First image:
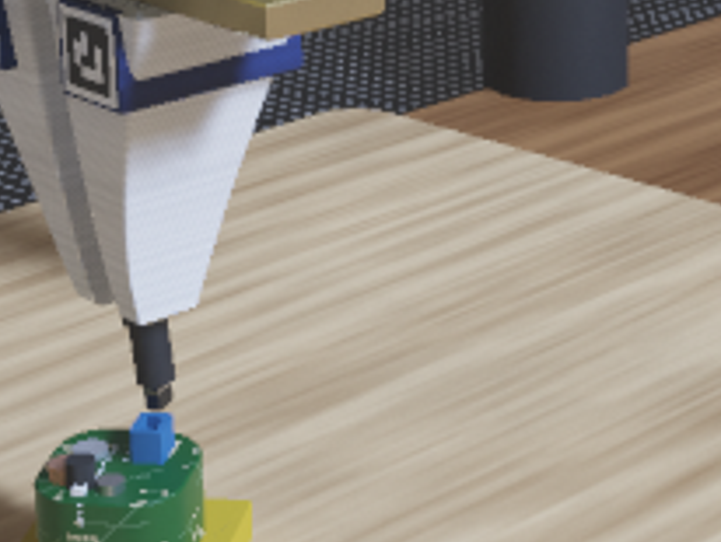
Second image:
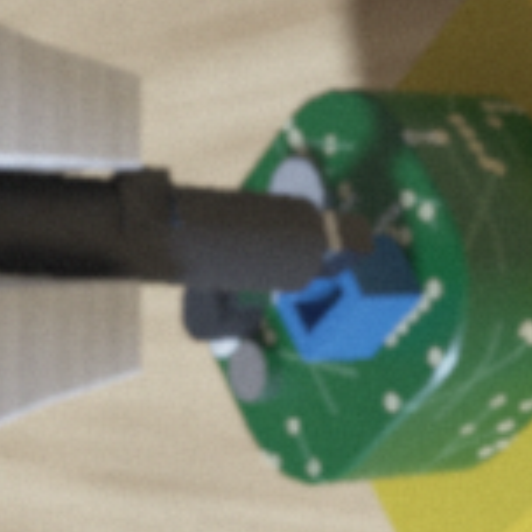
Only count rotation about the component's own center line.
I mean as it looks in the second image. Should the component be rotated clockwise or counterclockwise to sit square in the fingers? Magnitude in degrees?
Clockwise, 25°

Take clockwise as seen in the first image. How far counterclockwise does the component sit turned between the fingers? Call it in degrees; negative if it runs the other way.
25
